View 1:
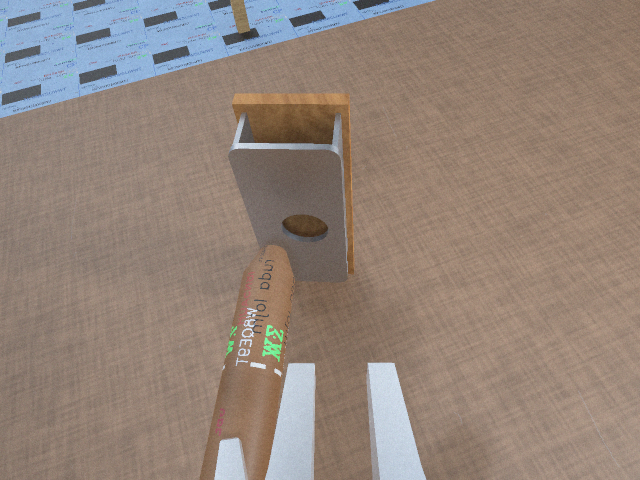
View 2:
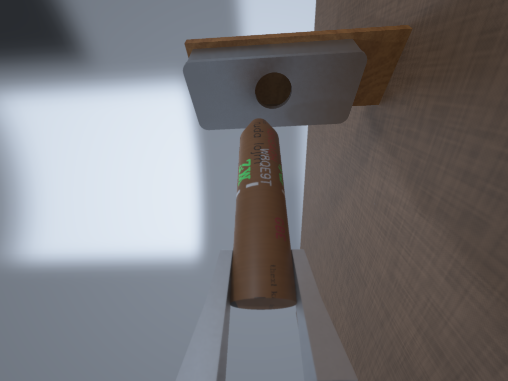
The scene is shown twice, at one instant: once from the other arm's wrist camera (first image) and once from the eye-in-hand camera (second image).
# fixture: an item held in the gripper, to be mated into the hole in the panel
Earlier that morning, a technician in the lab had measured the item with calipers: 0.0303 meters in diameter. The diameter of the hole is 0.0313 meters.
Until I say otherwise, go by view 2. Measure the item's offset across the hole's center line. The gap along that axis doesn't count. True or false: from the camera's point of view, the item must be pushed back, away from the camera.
False
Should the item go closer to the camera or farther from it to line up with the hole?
Closer
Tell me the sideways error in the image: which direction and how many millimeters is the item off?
Left, 14 mm
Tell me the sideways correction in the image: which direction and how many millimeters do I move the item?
Right, 14 mm
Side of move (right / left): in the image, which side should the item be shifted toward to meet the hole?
Right
